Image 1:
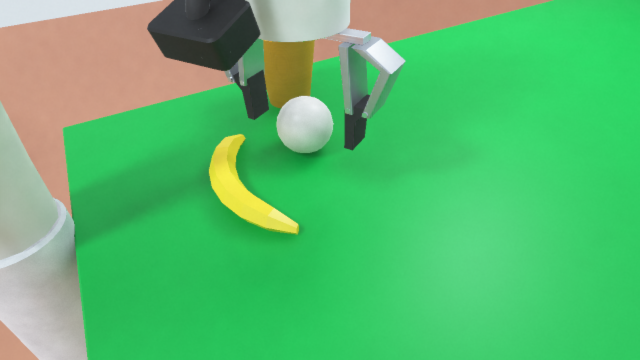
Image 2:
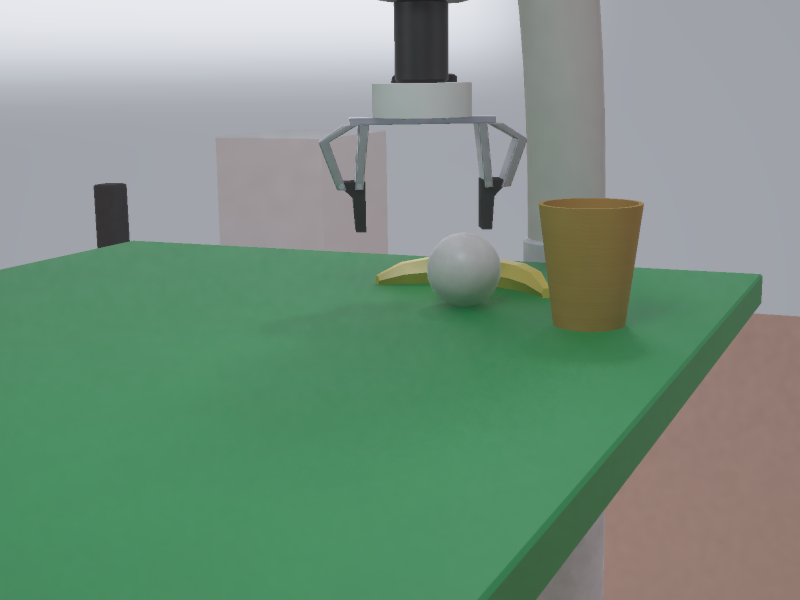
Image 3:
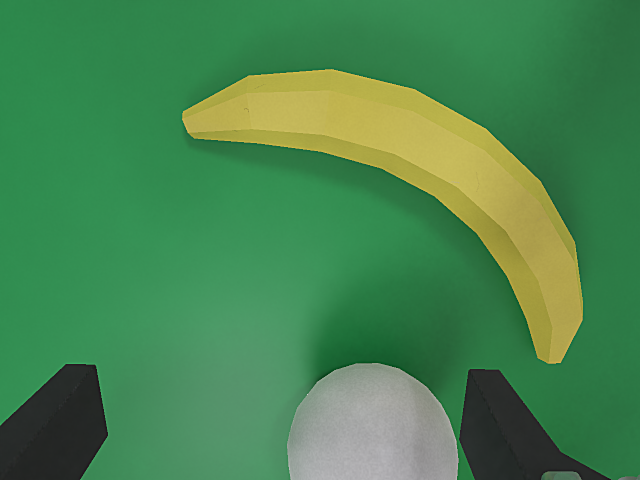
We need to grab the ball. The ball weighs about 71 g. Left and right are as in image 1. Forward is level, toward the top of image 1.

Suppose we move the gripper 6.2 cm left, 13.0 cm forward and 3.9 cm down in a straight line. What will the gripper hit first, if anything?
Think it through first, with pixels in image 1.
Path of the gripper's tip: [303, 127] to [259, 100]
Height above the table: 5.9 cm to 2.0 cm
After 6.4 cm, a finger hits the ball at [324, 122].
Answer: The ball
